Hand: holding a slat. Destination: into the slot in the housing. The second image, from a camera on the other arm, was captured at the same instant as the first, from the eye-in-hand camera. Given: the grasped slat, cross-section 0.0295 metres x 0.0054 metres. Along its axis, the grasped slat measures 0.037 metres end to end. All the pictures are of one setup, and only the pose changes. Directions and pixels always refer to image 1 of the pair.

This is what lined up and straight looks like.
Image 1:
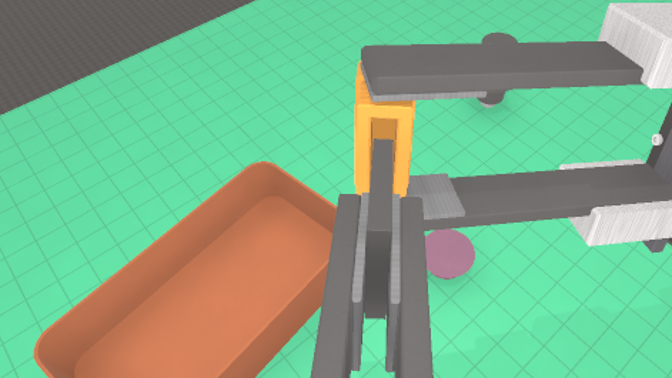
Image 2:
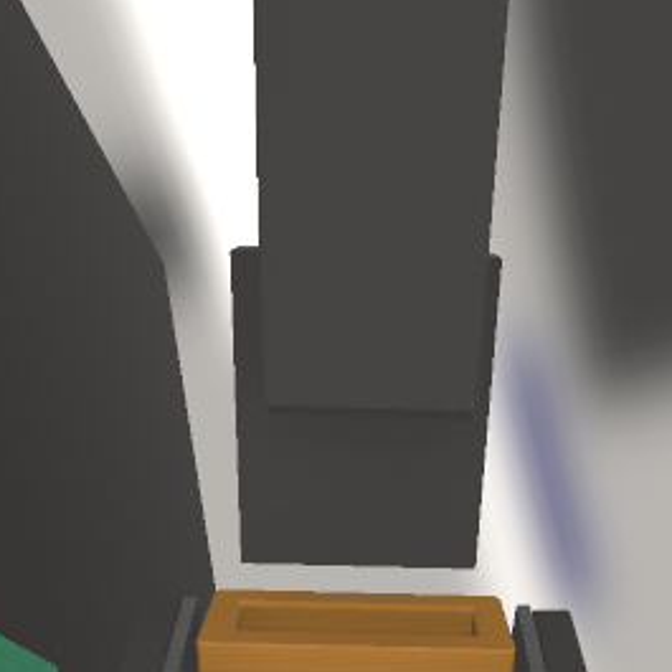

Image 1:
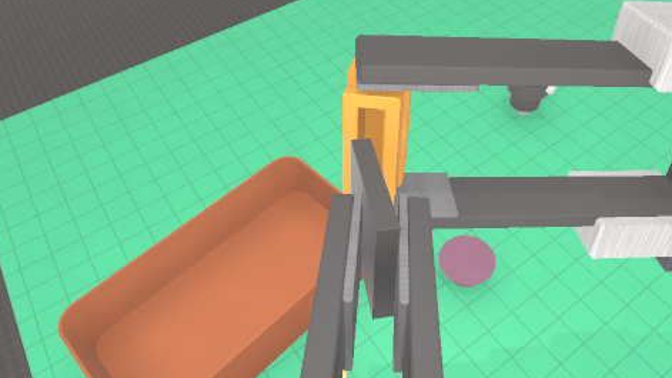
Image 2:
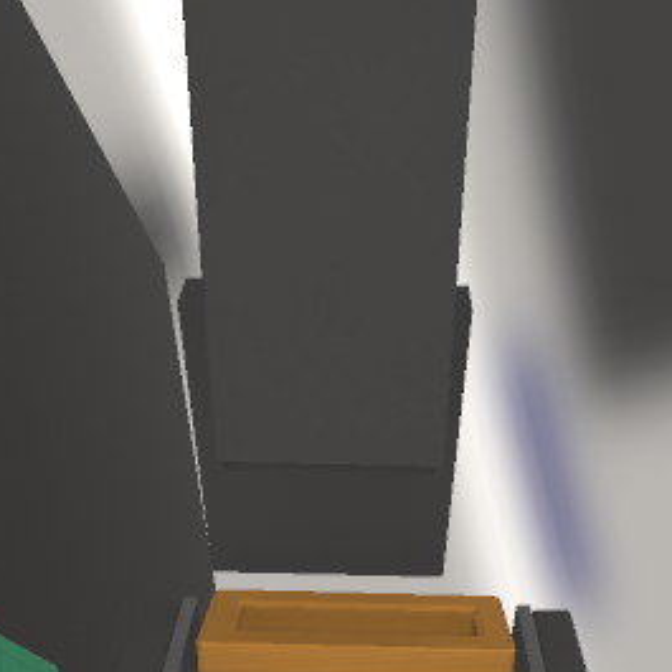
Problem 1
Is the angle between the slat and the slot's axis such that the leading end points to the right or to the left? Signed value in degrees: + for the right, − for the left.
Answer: -18

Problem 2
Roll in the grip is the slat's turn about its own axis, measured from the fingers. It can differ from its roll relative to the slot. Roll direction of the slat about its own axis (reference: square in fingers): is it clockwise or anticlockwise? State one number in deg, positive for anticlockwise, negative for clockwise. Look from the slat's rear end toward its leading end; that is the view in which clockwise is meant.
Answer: 0
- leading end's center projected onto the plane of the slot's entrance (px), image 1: (364, 168)
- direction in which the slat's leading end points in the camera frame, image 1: [-0.22, -0.59, 0.78]

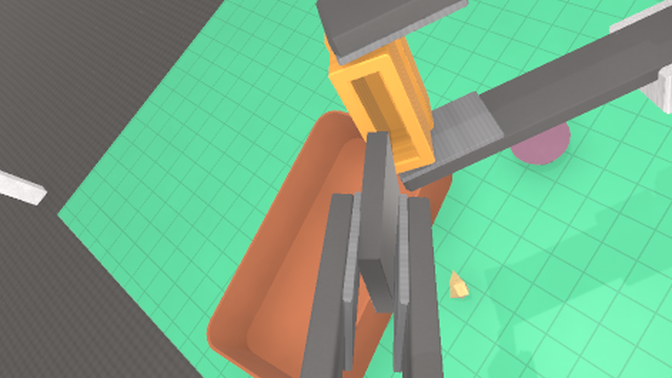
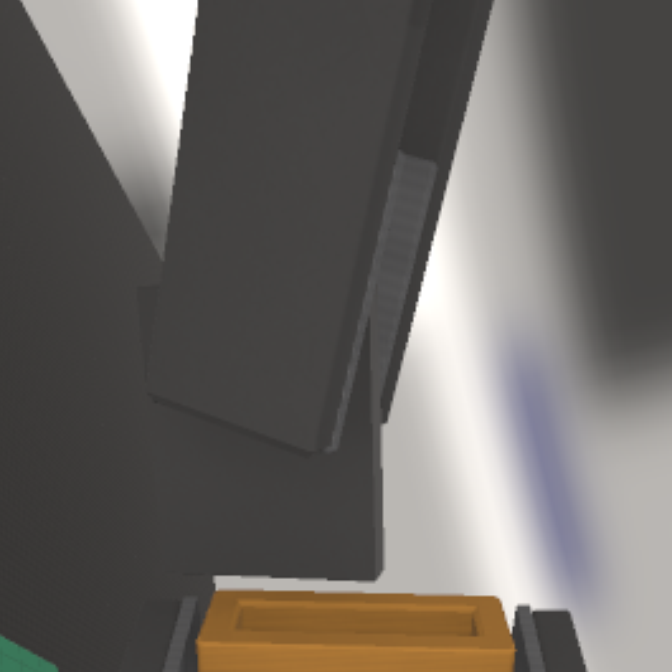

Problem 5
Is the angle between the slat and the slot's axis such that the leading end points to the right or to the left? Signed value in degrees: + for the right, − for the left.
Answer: 6

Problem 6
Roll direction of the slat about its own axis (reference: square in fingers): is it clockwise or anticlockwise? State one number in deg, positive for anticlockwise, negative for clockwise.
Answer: 10
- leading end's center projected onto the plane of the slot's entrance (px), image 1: (384, 156)
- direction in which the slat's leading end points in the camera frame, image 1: [0.03, -0.80, 0.60]

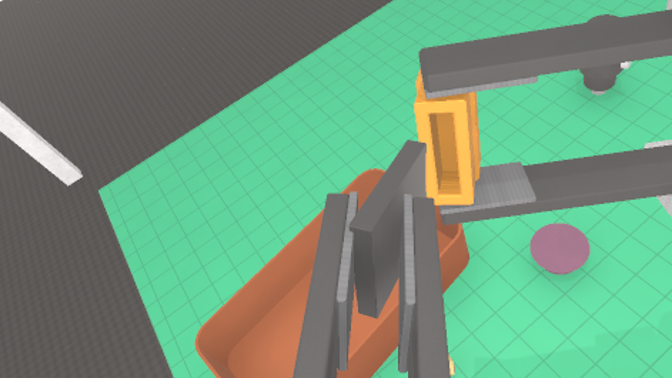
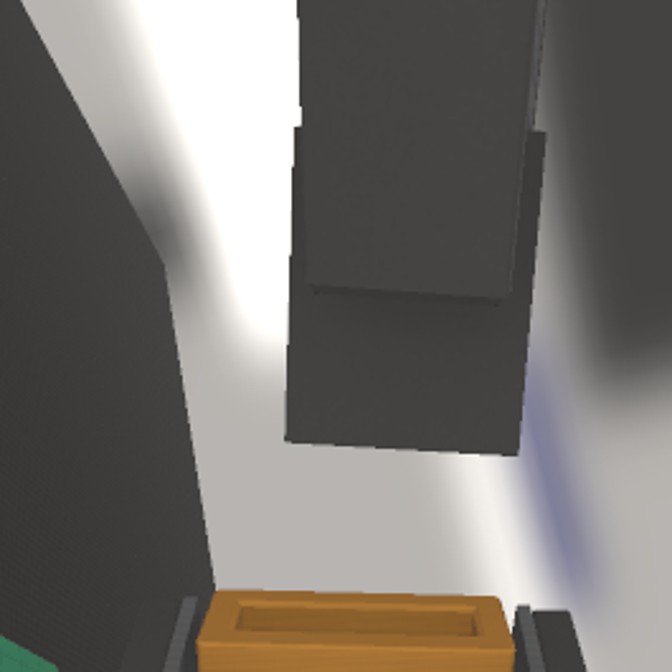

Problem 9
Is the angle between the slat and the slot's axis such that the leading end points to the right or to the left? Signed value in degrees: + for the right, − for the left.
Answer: 12

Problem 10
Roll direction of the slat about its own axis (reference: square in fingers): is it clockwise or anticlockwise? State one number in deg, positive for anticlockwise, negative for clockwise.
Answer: 5
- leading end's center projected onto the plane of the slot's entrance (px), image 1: (425, 144)
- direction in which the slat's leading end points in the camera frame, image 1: [0.36, -0.57, 0.74]

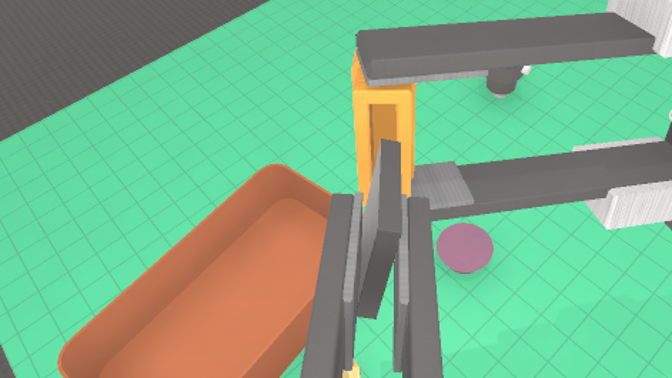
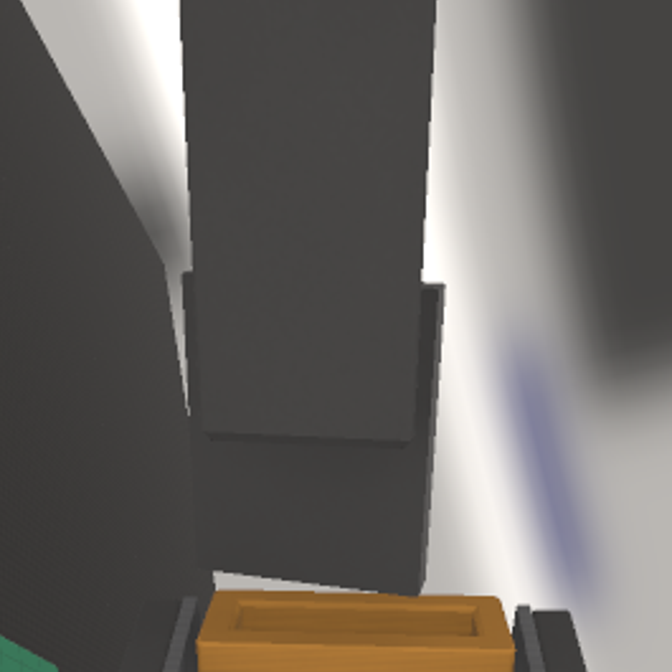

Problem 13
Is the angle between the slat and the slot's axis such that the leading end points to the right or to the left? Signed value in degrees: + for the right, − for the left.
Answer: 0

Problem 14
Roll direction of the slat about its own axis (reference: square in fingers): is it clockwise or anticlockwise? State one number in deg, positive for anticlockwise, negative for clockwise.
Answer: -9
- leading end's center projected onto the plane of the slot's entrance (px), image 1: (380, 171)
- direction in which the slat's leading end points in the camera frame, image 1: [-0.01, -0.59, 0.81]

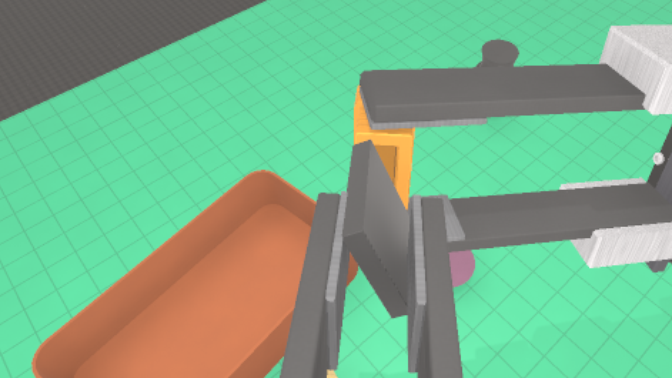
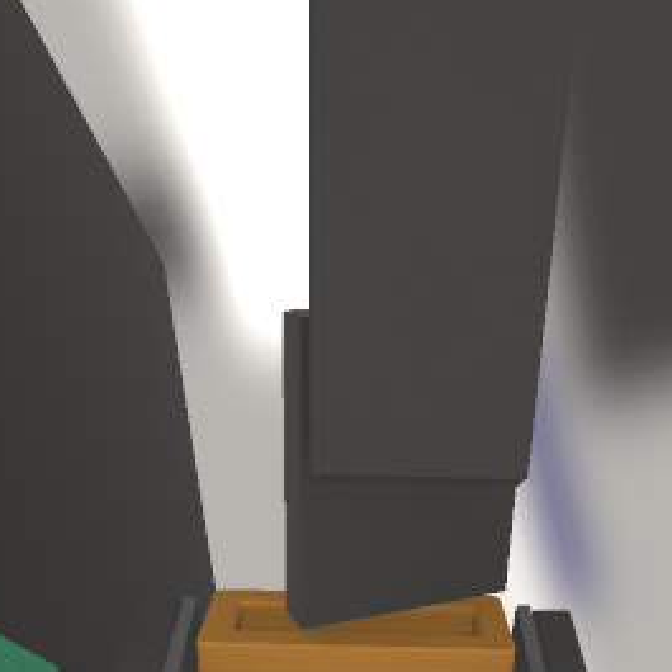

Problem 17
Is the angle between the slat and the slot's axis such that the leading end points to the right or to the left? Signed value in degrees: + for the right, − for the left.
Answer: 0

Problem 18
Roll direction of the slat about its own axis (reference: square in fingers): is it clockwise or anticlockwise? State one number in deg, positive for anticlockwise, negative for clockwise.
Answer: 25
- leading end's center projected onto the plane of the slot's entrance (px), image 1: (382, 177)
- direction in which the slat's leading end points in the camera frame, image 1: [0.00, -0.60, 0.80]
